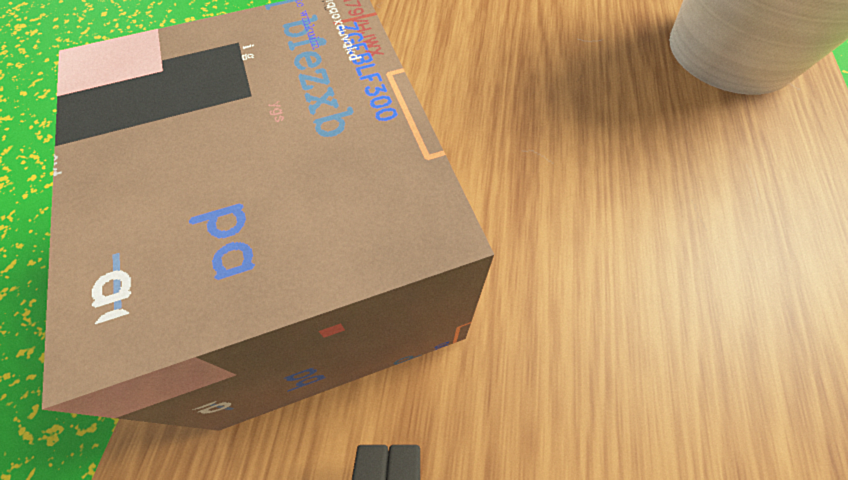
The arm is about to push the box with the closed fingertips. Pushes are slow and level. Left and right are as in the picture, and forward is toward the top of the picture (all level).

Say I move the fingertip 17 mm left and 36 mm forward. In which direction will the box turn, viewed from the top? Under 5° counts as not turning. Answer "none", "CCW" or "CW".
none

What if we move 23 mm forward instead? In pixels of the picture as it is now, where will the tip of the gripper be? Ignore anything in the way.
(394, 375)
